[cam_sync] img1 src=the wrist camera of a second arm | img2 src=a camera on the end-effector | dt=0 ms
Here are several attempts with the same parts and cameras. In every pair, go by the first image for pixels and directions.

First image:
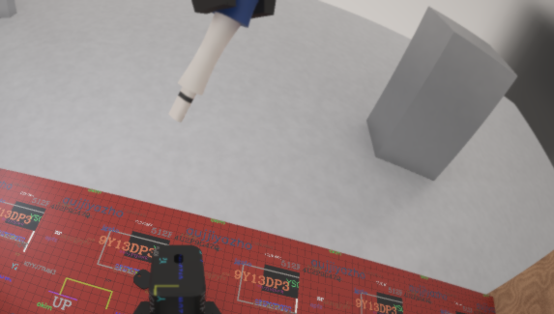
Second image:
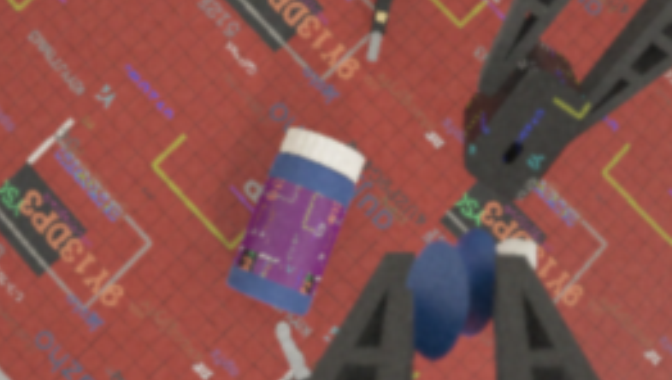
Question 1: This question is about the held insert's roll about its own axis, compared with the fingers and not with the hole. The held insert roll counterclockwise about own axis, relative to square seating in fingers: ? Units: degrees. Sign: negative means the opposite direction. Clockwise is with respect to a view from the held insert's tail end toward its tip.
-6
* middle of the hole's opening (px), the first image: [178, 258]
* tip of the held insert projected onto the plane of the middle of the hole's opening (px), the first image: [175, 256]

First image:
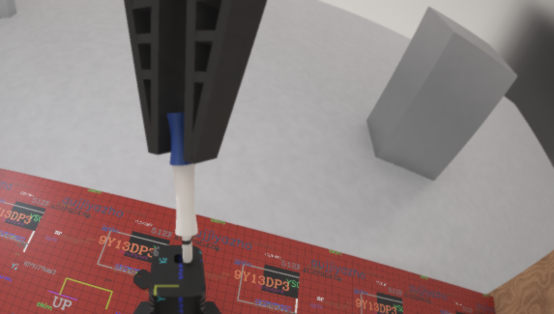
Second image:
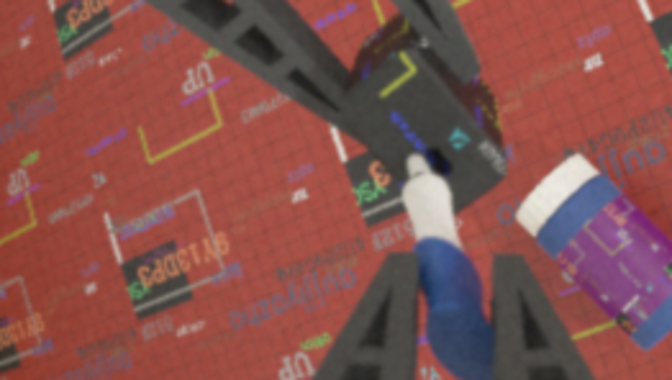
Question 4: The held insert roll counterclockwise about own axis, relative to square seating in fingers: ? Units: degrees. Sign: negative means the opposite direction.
+28
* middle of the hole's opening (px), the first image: [178, 258]
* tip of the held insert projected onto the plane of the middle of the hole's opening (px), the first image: [187, 260]

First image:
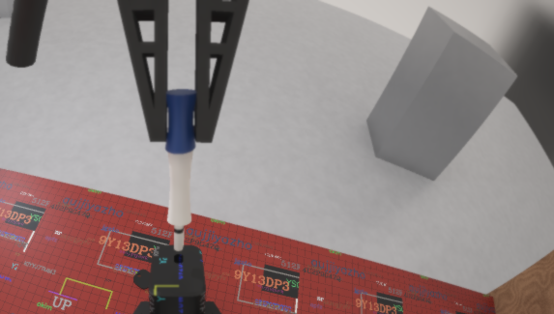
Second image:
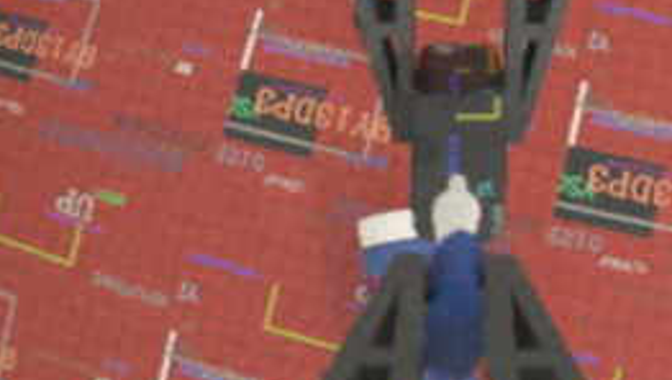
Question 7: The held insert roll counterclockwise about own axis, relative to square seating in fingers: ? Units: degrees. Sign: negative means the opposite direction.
-8
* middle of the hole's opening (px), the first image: [178, 258]
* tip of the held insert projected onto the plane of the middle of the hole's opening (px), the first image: [178, 266]

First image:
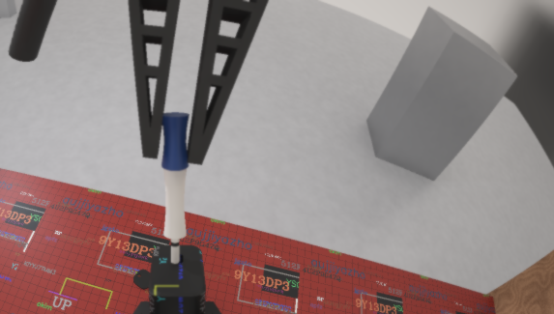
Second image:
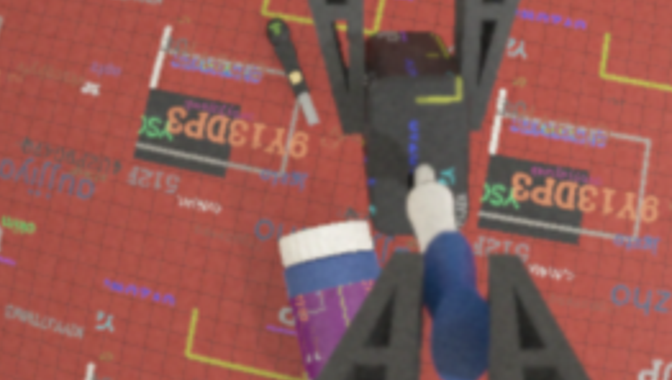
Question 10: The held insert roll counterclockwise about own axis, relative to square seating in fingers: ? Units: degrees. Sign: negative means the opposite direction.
0
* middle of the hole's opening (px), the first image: [178, 258]
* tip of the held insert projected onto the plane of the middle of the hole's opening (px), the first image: [175, 260]
